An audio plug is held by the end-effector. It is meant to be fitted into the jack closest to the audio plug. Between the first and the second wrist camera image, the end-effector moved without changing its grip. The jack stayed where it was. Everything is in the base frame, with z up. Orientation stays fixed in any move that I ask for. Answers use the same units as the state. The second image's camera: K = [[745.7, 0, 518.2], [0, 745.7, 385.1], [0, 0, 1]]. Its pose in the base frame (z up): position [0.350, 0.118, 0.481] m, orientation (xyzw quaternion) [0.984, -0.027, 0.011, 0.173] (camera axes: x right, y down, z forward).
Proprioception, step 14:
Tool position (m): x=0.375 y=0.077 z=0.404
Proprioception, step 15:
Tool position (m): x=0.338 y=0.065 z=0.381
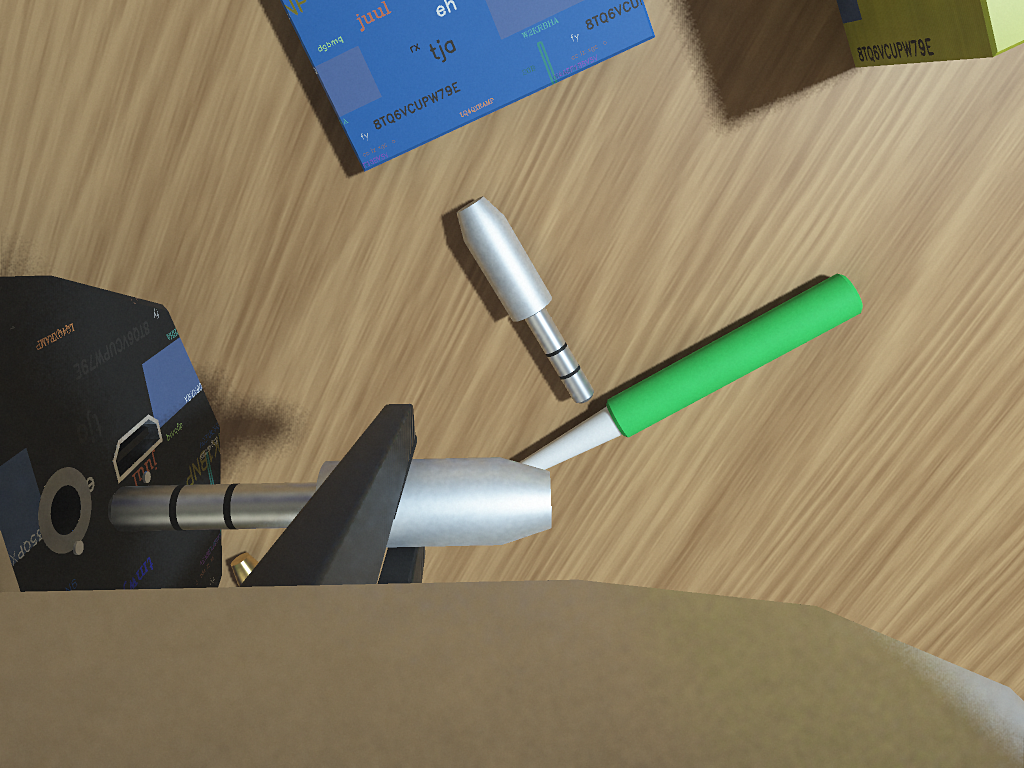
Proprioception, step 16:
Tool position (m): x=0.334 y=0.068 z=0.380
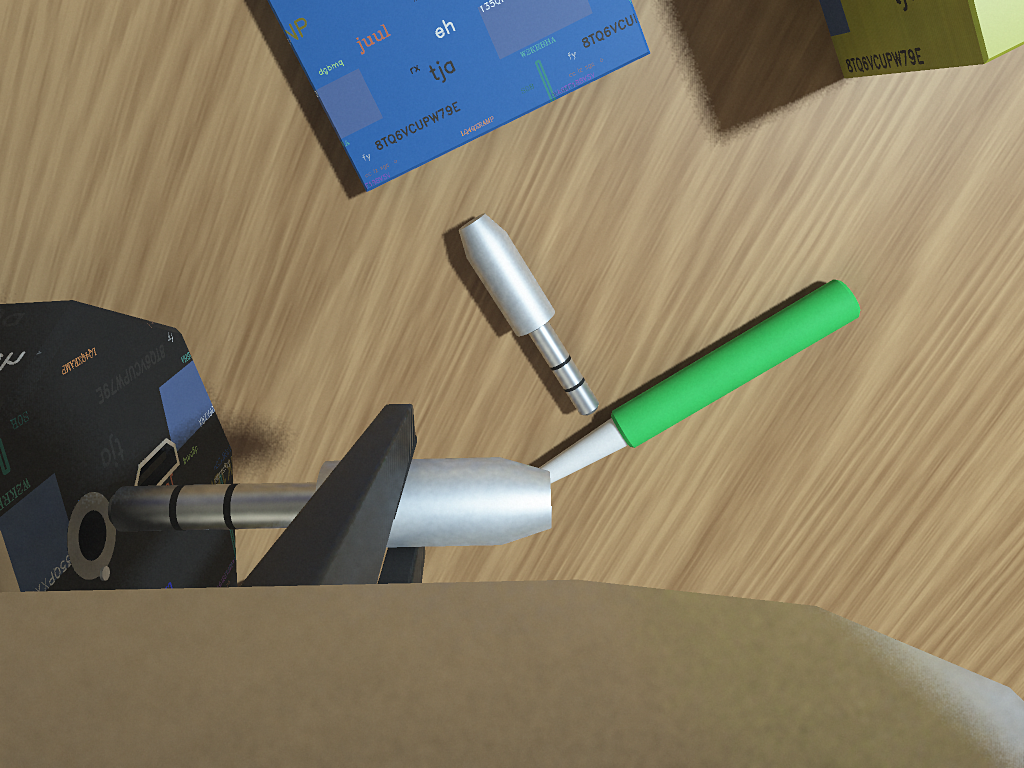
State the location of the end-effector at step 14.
x=0.375 y=0.077 z=0.404
